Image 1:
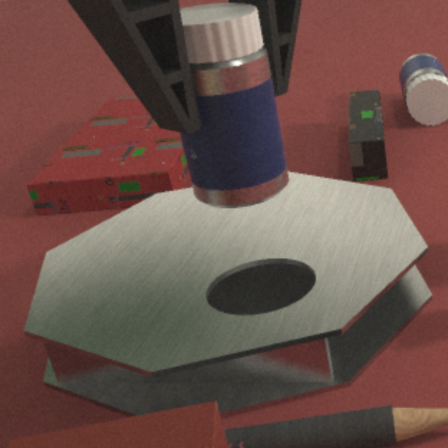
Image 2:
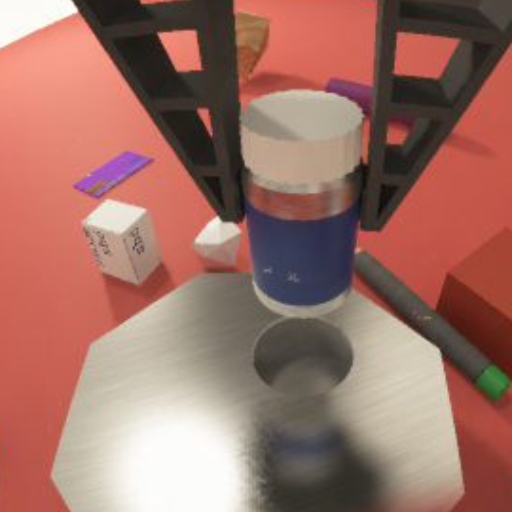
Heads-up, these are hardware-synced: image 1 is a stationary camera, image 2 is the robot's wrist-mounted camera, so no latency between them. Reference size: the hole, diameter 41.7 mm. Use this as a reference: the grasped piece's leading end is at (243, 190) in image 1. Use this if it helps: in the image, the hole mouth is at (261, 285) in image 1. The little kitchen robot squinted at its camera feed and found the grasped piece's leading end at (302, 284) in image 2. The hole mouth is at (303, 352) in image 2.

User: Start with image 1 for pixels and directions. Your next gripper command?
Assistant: It's lined up and straight, so guide it straight in.
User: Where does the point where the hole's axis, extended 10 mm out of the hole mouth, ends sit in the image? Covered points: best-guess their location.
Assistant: (257, 262)
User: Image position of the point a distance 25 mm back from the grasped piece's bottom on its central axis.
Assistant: (229, 124)
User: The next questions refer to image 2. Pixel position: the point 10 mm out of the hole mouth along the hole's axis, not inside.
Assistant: (303, 338)
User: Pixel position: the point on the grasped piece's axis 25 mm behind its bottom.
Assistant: (302, 227)
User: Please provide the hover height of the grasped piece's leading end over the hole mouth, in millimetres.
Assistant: 40.2
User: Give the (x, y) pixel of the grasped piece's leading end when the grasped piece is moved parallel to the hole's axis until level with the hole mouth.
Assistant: (303, 351)
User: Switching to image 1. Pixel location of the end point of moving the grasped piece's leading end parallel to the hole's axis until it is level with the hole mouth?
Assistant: (262, 285)
